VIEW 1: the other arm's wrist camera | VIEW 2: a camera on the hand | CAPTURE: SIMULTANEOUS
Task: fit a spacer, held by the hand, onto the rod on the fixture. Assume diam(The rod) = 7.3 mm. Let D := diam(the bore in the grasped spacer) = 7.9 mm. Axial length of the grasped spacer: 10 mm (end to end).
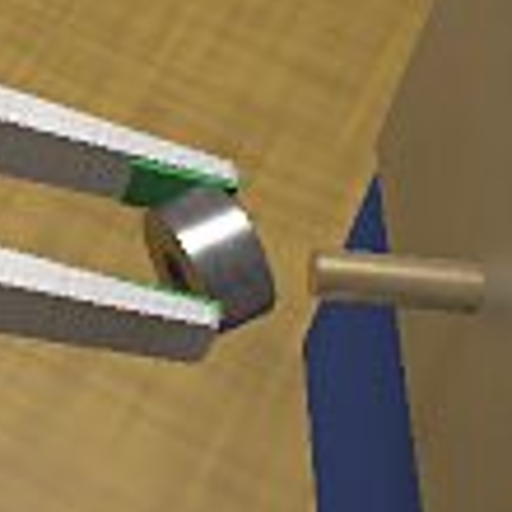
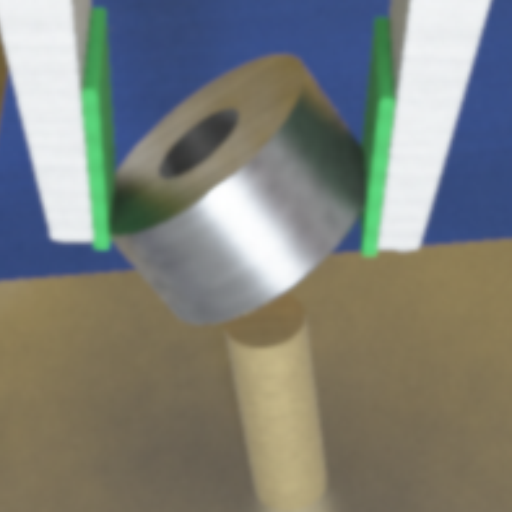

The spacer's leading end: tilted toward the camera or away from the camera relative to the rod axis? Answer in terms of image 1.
Away
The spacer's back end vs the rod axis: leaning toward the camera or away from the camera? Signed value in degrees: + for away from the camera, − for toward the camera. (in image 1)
-10
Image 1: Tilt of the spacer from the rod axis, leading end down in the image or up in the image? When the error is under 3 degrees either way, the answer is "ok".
Up
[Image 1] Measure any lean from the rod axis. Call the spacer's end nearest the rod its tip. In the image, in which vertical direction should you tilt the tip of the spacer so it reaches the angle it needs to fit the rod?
Down
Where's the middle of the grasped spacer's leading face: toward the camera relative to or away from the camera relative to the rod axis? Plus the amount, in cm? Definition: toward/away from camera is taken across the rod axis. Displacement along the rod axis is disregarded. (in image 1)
0.05 cm toward
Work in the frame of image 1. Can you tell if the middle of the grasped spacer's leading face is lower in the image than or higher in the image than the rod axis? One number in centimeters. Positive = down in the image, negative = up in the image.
-0.26
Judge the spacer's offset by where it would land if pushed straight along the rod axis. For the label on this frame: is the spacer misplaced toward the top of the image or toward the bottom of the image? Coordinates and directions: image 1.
Top
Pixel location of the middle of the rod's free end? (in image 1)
[313, 272]
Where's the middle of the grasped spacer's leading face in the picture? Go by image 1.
[238, 247]
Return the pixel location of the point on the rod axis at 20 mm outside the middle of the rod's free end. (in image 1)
[171, 258]
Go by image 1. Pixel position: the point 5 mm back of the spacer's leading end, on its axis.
[207, 261]
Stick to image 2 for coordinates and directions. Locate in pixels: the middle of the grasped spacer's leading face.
[271, 236]
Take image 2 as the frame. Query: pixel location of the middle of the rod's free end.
[264, 318]
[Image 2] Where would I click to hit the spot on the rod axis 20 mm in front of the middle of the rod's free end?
[234, 130]
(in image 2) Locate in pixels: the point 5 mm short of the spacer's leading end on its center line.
[235, 190]
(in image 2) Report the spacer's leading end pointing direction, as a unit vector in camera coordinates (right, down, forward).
[0.57, 0.61, 0.55]
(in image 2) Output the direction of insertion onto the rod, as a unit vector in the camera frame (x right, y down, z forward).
[0.11, 0.59, 0.80]
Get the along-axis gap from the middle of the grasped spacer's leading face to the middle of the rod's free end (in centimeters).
1.08
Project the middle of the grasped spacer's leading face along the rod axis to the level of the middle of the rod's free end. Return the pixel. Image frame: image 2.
[285, 332]
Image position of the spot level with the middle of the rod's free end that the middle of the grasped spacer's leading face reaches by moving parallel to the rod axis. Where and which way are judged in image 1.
[315, 254]
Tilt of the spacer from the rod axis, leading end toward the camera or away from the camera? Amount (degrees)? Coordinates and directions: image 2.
14 degrees toward
